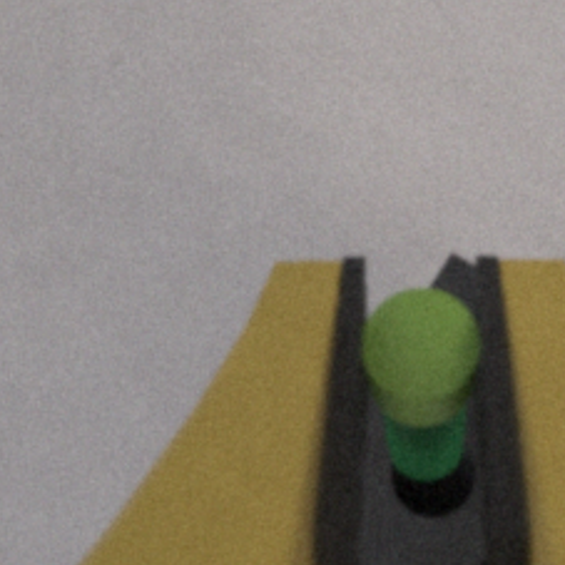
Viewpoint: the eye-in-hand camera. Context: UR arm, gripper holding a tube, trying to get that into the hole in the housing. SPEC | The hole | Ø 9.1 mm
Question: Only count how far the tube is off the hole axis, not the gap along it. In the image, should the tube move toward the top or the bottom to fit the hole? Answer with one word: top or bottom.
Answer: bottom
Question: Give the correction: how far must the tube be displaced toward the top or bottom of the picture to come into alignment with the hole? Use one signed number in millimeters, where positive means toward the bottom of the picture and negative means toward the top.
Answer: +2.4 mm
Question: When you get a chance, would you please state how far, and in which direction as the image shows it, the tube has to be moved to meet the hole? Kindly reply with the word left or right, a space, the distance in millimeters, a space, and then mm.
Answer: right 0.8 mm
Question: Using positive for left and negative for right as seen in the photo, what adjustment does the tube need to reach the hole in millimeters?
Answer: -0.8 mm
